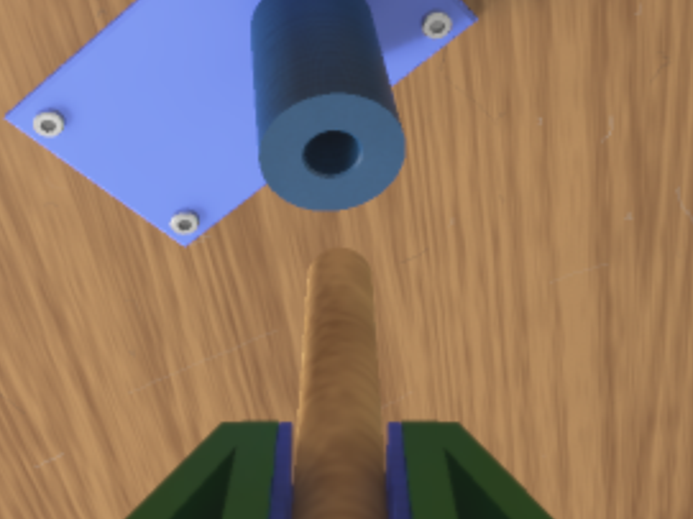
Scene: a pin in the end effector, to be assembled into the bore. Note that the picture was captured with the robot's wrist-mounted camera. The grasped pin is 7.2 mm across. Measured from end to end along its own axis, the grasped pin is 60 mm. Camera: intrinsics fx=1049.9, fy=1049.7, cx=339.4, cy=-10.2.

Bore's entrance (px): [332, 154]
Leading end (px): [339, 277]
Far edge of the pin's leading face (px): [343, 307]
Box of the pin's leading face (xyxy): [307, 247, 371, 307]
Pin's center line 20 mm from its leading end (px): [339, 372]
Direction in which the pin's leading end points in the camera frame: [0.00, -0.17, 0.98]
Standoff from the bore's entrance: 32.1 mm
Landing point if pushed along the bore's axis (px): [314, 109]
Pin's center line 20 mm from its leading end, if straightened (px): [362, 429]
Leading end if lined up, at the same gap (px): [361, 326]
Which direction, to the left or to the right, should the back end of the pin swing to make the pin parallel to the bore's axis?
Right
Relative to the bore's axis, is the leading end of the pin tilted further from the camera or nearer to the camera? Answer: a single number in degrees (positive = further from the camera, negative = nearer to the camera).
20
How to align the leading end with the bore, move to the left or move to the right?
Right
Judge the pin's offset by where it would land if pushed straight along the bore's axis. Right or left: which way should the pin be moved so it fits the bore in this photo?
right
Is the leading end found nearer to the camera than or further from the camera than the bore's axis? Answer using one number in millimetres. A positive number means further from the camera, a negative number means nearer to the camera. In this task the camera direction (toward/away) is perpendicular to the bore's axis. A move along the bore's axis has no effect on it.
-8.3
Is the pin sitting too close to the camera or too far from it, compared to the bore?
Too close
